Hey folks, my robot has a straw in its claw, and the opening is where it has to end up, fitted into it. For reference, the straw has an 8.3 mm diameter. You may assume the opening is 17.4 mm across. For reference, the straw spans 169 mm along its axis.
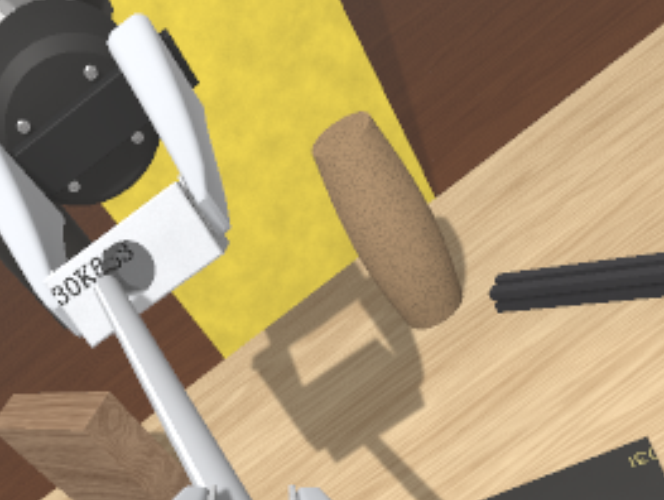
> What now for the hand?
Tilt the straw's rear end 17 degrees left and 11 degrees up in the image, pivoting on its tip. Move the straw 5 mm right and 5 mm up in the image. Then push it straight in.
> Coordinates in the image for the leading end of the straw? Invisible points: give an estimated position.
(107, 288)
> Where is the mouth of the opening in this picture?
(128, 268)
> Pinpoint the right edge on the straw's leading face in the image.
(120, 287)
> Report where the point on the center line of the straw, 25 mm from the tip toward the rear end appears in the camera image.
(121, 313)
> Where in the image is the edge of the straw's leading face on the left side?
(93, 289)
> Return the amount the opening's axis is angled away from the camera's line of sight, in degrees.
9
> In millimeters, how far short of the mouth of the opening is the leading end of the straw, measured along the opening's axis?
Hard to tell when looking along the axis: about 7 to 37 mm. A look from the side would help.
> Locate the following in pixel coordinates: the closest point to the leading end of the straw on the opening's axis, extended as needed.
(122, 272)
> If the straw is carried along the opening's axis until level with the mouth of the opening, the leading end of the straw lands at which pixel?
(113, 284)
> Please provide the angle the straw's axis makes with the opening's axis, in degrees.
21
